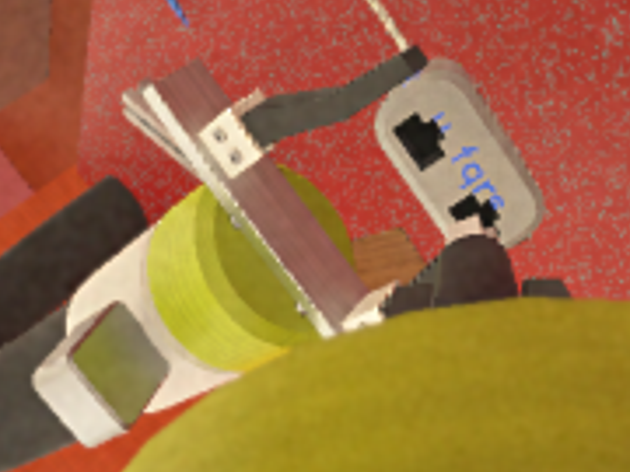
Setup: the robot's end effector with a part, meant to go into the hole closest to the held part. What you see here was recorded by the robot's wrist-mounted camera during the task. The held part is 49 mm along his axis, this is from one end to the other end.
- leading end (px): (471, 246)
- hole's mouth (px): (474, 221)
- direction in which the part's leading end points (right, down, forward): [-0.08, -0.28, 0.96]
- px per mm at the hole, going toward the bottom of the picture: 4.2
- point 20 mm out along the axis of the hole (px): (477, 245)
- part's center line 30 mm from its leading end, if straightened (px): (478, 297)
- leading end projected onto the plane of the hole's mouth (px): (467, 213)

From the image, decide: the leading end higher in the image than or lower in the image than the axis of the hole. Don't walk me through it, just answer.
higher

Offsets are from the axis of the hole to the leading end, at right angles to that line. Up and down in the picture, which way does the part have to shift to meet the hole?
Down

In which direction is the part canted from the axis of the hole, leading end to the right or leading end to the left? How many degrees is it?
right, 0.1°

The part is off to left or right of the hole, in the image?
Left

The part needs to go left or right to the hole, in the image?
Right

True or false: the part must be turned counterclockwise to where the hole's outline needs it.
True
